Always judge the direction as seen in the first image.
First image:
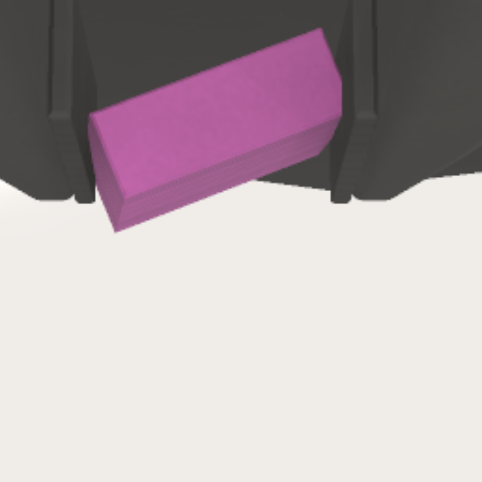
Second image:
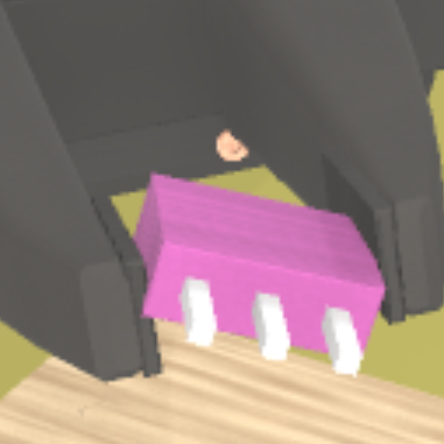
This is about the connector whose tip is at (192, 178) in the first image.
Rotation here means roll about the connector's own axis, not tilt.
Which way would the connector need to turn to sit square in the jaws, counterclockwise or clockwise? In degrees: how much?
22° clockwise

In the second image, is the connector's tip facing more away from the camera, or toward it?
toward

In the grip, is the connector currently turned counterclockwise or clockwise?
counterclockwise
